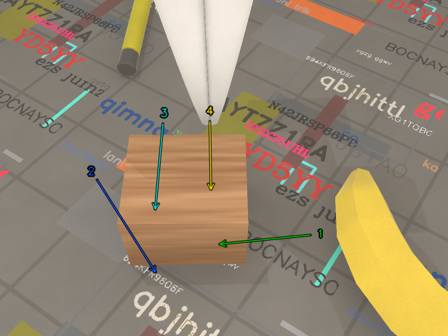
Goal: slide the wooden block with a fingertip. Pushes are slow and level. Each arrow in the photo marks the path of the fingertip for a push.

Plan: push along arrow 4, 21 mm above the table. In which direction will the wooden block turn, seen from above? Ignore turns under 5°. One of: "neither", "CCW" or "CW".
CW
